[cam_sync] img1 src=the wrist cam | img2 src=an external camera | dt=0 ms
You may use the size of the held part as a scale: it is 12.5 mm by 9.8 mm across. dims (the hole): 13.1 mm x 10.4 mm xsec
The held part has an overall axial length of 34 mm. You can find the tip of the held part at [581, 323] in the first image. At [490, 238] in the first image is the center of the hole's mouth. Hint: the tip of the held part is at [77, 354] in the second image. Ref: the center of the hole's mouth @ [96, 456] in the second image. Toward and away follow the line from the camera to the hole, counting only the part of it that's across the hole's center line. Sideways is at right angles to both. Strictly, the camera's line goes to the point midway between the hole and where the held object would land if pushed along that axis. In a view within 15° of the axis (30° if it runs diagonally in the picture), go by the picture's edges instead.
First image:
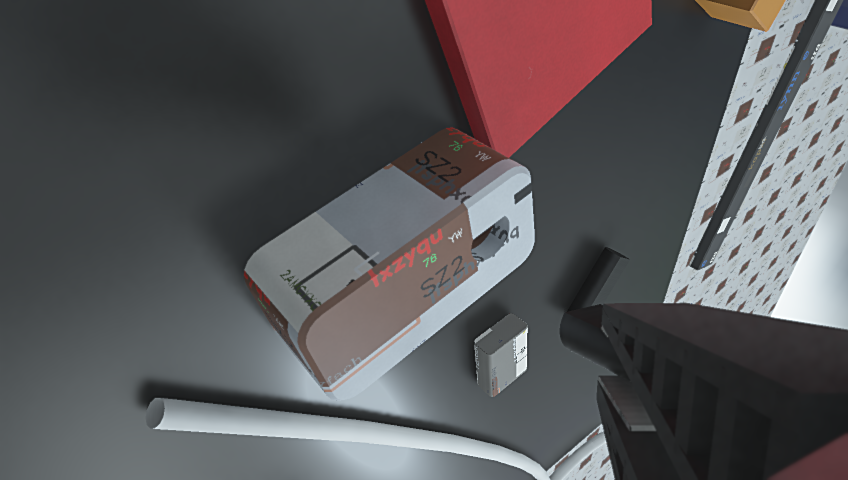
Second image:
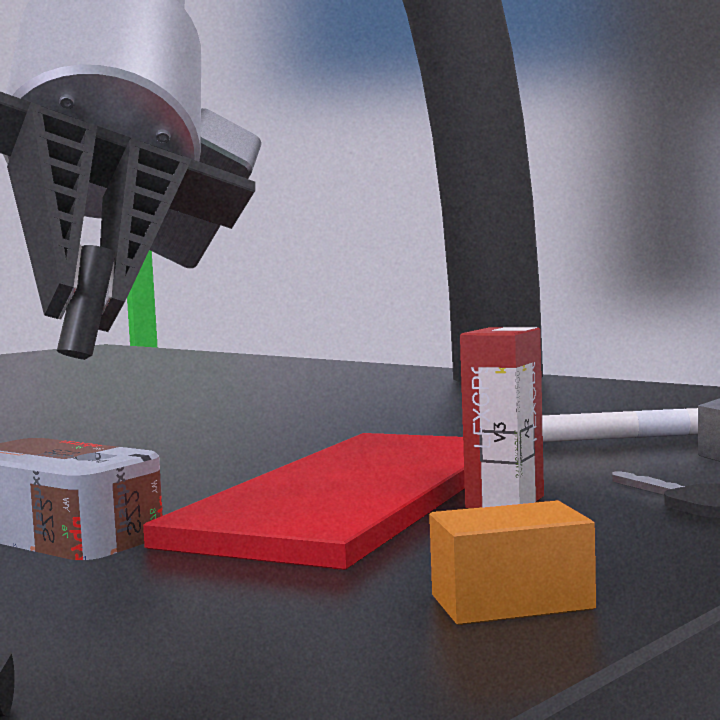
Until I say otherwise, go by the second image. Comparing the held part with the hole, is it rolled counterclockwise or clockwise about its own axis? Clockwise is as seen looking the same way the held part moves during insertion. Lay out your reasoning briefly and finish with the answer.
Across its tip, its midline runs from [61, 351] to [92, 358]
Matched to the hole, that would run from [64, 350] to [89, 359]
So it's rolled about 26° clockwise
Answer: Clockwise

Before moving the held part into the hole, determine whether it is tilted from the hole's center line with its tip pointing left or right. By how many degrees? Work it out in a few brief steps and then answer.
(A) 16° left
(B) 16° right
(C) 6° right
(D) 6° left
Tip at [77, 354]
30 mm back along its center line: [98, 263]
If it were straight, that would be at [70, 257]
The difference has a component of 27.7 px right
At about 3.34 px/mm, that's 27.7 / 3.34 = 8.3 mm
Its back end leans asin(8.3 / 30) = 16° that way, so its tip points left
Answer: A

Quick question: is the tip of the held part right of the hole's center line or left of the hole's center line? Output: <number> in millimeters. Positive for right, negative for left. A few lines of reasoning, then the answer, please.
Tip at [77, 354], hole at [96, 456]
Gap along the axis ≈ 31.7 mm
Pushed straight in, it lands at [84, 456]
Its miss has a component of 12.0 px left
Scale that way ≈ 3.34 px/mm
Offset = 12.0 / 3.34 = 3.6 mm
Answer: -3.6

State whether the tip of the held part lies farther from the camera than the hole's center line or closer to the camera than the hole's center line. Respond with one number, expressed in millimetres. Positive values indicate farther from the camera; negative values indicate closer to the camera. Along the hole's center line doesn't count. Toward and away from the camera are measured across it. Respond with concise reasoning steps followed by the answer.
The second image: tip at [77, 354], hole at [96, 456]
The first image: tip at [581, 323], hole at [490, 238]
Let g be the gap along the axis, d the offset away from the second image's camera, and s the offset to the right in the second image
s ≈ -3.6 mm
In the second image it looks 31.5 mm out along the axis: 0.98 g + 0.18 d = 31.5
In the first image it looks 26.4 mm out along the axis: 0.84 g - 0.51 d - 0.2 s = 26.4
Solving: g = 31.8 mm, d = 2.0 mm
Answer: 2.0

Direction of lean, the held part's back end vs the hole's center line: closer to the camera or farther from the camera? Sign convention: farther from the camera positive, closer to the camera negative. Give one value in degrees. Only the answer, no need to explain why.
15

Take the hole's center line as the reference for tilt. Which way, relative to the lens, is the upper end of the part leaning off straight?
Away from the lens

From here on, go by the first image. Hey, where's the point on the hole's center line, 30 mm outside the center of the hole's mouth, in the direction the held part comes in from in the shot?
[586, 304]

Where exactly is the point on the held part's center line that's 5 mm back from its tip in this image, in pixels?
[598, 331]

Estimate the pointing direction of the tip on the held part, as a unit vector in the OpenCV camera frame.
[-0.49, -0.21, 0.85]

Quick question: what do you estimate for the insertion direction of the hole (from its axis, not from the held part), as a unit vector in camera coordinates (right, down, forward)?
[-0.62, -0.48, 0.62]

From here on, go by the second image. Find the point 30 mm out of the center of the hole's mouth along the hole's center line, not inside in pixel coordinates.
[89, 360]

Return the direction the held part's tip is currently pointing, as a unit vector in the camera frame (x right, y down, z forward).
[-0.16, 0.96, -0.22]

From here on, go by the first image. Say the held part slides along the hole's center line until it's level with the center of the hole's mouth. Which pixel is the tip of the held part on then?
[481, 250]

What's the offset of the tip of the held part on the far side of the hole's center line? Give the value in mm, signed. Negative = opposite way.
-0.2
